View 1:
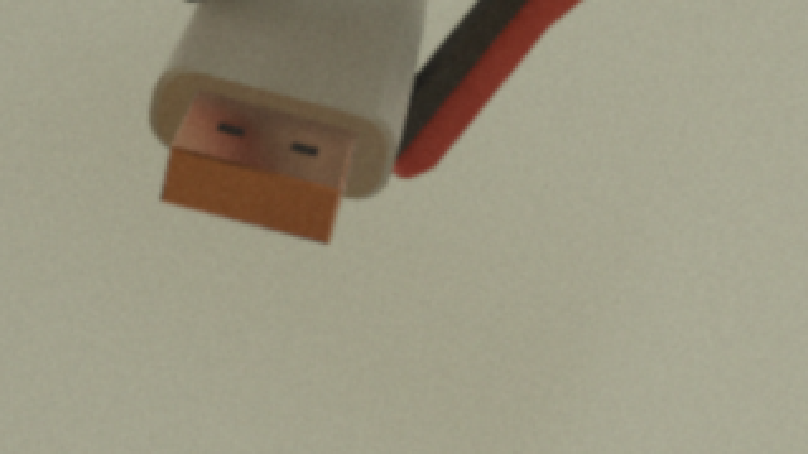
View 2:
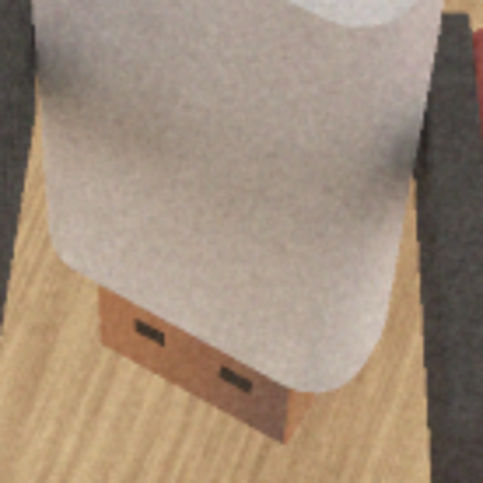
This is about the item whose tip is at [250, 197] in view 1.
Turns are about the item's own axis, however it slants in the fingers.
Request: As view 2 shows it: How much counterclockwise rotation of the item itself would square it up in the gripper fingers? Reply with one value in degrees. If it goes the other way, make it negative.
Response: 28

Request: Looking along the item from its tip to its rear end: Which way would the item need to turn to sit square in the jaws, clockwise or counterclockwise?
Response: clockwise

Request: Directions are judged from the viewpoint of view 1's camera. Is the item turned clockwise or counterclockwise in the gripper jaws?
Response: counterclockwise
